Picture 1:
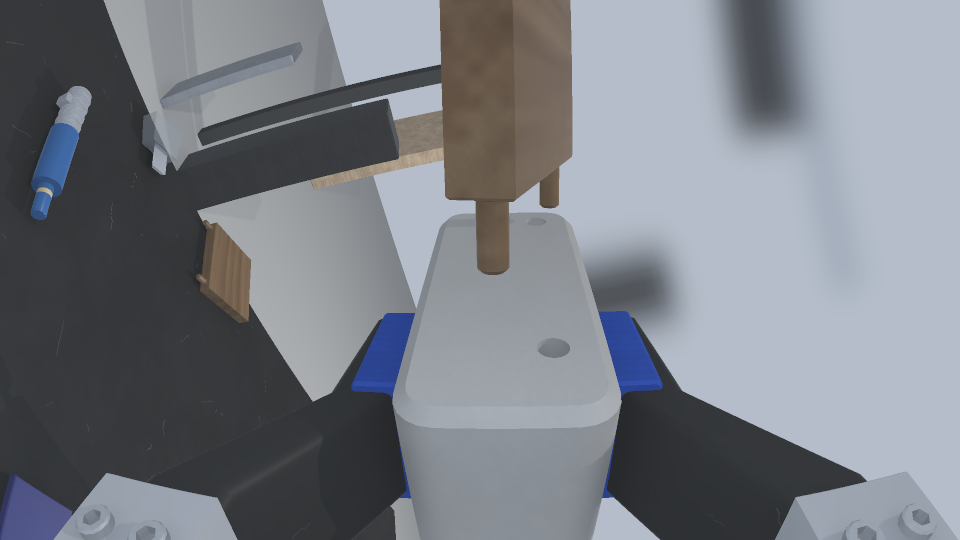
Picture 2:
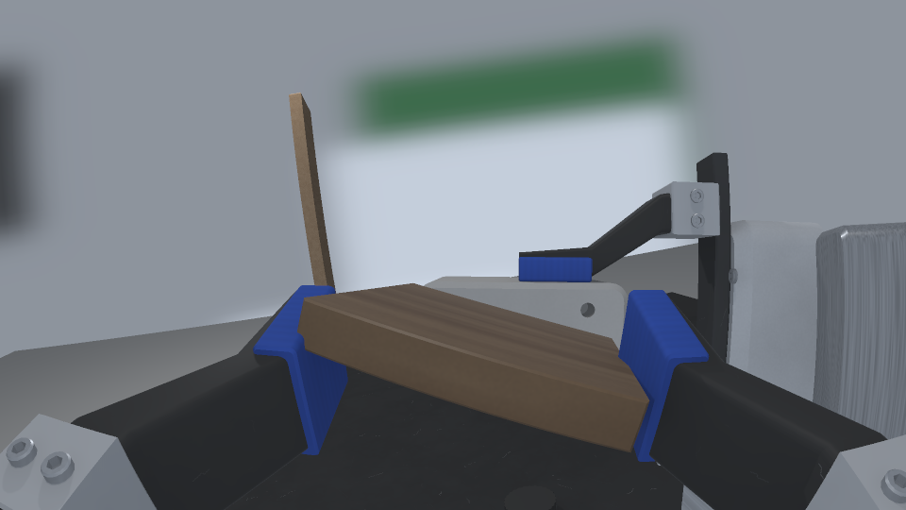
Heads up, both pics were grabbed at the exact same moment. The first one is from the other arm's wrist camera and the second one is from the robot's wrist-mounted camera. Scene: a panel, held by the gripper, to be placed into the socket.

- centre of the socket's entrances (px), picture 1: [542, 270]
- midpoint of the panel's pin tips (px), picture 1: [528, 231]
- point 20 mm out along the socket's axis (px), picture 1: [544, 159]
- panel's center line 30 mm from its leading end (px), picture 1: [526, 54]
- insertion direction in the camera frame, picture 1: [0.03, 0.89, 0.46]
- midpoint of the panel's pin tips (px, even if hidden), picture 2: [510, 321]
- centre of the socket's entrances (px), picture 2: [514, 309]
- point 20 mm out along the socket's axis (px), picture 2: [519, 317]
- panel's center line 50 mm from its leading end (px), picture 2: [481, 353]
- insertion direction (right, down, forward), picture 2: [0.06, 0.01, 1.00]
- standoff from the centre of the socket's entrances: 6.9 mm
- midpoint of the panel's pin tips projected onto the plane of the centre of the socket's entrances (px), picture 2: [509, 318]
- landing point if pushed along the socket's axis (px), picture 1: [527, 266]
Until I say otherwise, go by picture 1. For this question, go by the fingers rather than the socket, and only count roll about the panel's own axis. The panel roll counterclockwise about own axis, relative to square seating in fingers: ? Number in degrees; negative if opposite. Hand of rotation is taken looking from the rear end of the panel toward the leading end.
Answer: -14
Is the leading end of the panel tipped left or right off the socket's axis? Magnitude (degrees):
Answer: 0°
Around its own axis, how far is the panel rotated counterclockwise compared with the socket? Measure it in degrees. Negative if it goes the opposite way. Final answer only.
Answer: -14
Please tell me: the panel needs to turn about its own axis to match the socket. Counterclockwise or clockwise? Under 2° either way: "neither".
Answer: counterclockwise
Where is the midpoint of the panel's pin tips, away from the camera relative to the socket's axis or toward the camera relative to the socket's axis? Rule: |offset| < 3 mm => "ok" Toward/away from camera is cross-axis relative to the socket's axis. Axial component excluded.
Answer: ok
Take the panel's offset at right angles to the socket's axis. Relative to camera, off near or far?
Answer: Far
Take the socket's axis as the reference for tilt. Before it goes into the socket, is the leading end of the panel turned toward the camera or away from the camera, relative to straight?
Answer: toward
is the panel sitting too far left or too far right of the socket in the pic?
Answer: too far left
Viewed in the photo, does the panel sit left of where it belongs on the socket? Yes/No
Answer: Yes
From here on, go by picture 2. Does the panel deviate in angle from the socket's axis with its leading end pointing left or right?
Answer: right
